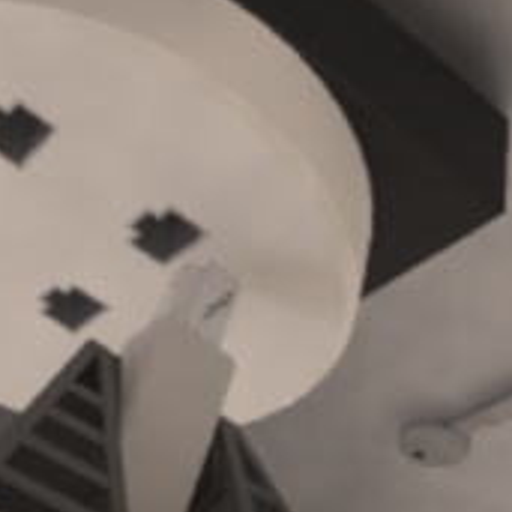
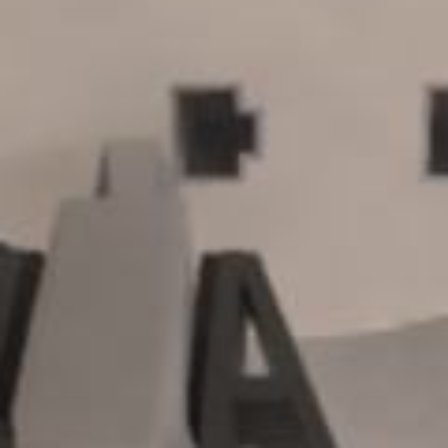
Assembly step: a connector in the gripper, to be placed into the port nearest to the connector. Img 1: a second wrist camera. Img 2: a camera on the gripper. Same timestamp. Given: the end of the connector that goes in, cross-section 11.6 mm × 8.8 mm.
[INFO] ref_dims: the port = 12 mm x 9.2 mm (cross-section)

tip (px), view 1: [207, 284]
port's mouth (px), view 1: [166, 237]
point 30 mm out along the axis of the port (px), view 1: [116, 380]
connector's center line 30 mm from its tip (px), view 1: [150, 429]
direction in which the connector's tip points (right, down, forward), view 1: [0.32, -0.68, 0.66]
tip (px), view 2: [137, 180]
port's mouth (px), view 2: [209, 134]
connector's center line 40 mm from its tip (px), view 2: [109, 387]
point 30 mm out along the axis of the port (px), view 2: [186, 270]
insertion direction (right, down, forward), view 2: [-0.09, -0.59, 0.80]
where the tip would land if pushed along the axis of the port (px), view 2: [143, 155]
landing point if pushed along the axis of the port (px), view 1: [215, 257]
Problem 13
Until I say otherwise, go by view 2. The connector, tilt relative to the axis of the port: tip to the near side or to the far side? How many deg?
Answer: far side, 1°
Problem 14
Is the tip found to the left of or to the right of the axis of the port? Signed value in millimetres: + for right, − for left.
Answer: -7.4
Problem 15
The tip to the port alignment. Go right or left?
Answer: right
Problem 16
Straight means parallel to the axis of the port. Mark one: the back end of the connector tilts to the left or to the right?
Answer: right
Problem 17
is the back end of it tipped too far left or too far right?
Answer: right
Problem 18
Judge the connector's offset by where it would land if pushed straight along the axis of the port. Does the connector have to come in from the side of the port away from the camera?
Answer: Yes
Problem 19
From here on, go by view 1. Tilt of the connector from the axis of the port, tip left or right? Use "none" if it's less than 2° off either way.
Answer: right
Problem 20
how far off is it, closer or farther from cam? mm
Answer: farther, 0.9 mm
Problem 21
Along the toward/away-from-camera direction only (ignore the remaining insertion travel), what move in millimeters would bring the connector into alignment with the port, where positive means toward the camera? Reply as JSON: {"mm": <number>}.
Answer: {"mm": 0.9}
